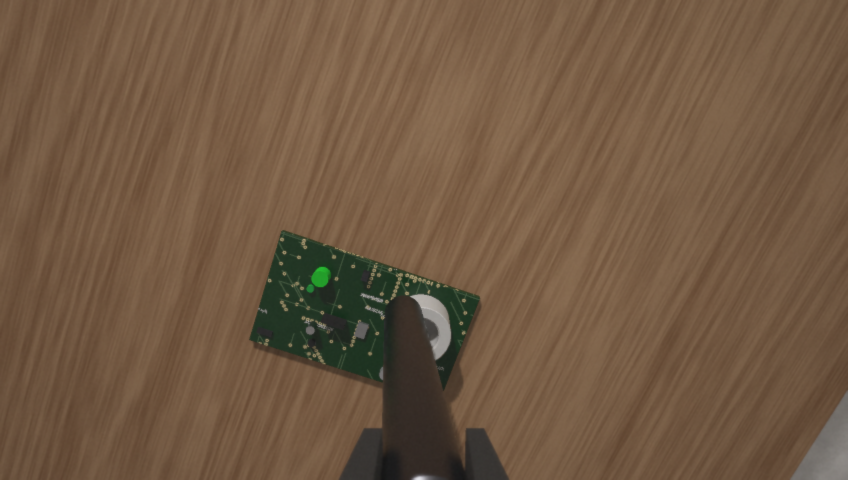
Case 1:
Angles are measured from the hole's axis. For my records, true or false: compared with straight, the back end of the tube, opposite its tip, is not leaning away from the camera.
True
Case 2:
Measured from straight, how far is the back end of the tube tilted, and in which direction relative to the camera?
6°, toward the camera
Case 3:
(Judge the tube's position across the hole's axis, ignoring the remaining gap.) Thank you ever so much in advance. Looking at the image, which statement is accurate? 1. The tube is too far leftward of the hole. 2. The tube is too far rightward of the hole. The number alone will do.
1
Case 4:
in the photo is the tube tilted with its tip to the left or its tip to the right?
left
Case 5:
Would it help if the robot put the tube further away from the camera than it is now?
Yes
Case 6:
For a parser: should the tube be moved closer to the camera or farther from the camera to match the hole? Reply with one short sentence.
It should be moved farther from the camera.
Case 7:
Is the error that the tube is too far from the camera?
No
